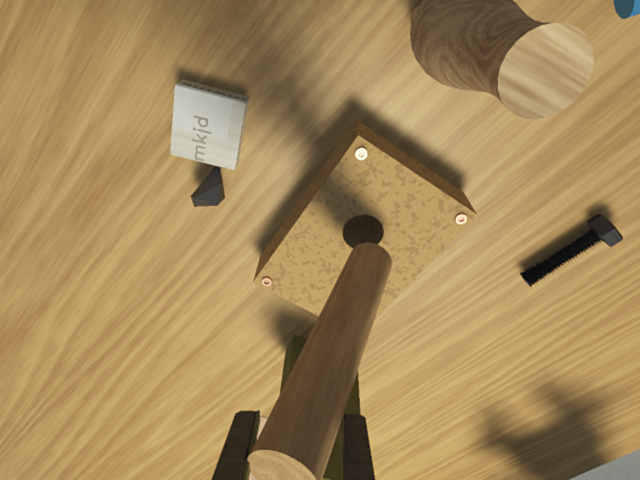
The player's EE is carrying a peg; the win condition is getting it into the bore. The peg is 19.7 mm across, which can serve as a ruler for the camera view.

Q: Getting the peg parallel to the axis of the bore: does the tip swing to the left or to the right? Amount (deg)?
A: left, 16.3 degrees

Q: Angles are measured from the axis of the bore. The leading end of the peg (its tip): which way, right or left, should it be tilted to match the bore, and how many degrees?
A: Left, 16.3°

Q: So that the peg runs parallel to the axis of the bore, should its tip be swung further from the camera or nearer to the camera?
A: nearer

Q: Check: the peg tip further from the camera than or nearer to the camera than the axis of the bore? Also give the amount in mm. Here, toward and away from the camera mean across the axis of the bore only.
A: further, 5.7 mm

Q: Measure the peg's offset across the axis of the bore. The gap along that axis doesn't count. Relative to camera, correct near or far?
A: Near

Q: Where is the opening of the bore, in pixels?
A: (363, 232)

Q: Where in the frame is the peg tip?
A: (370, 261)

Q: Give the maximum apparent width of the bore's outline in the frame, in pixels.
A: 41 px

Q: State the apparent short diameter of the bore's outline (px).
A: 35 px

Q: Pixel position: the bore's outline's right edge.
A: (383, 230)

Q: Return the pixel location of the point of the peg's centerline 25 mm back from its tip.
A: (357, 294)

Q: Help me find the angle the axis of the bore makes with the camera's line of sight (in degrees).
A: 30.9 degrees

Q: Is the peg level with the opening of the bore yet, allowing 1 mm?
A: no

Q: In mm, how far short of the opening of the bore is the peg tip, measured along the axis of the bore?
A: 16.5 mm

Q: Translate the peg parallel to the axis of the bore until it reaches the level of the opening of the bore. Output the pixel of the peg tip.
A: (368, 242)

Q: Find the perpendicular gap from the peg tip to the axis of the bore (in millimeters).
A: 6.0 mm
